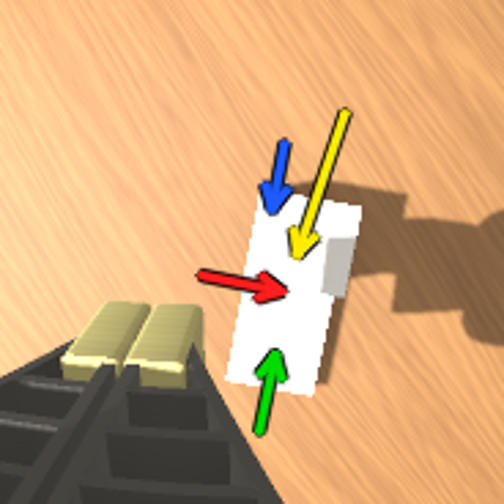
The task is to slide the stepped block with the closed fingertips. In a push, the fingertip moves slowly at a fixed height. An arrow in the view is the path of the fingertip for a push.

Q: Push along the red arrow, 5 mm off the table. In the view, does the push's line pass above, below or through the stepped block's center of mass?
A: Below it

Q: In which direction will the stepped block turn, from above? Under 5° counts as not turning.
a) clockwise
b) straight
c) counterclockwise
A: c
